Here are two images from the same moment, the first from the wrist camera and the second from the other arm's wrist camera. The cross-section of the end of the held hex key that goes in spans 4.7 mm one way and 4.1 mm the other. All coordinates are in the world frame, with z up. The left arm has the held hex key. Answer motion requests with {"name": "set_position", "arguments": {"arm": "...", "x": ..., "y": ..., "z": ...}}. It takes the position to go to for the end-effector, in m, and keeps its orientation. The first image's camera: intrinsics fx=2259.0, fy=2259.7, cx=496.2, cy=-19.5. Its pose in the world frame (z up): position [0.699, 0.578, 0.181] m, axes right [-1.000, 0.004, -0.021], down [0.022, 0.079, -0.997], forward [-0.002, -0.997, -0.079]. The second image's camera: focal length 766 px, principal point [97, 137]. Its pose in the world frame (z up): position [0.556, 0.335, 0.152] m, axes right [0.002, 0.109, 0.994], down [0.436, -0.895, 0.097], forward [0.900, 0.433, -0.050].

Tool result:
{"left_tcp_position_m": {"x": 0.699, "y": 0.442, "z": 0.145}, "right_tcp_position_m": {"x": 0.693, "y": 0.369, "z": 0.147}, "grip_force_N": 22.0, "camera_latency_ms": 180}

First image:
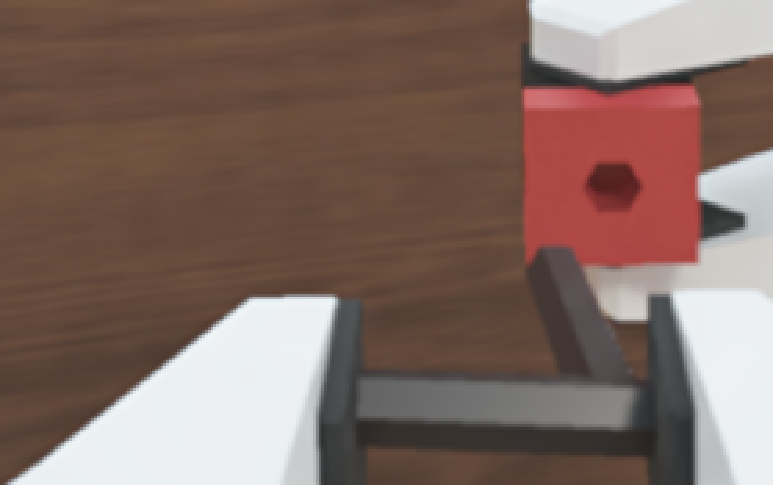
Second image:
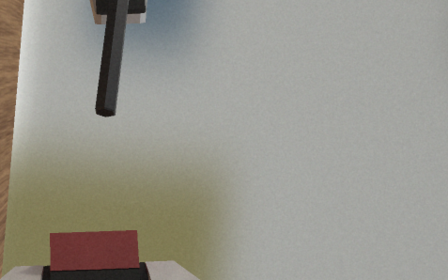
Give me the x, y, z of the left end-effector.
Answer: {"x": 0.699, "y": 0.442, "z": 0.145}

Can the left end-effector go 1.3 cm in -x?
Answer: {"name": "set_position", "arguments": {"arm": "left", "x": 0.686, "y": 0.442, "z": 0.145}}

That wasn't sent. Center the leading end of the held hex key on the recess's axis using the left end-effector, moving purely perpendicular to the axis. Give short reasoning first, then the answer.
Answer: Now at {"x": 0.699, "y": 0.442, "z": 0.145}
Move by {"x": -0.006, "y": 0.000, "z": -0.003}
x: 0.699 - 0.006 = 0.693
y: 0.442 + 0.000 = 0.442
z: 0.145 - 0.003 = 0.142
Answer: {"name": "set_position", "arguments": {"arm": "left", "x": 0.693, "y": 0.442, "z": 0.142}}
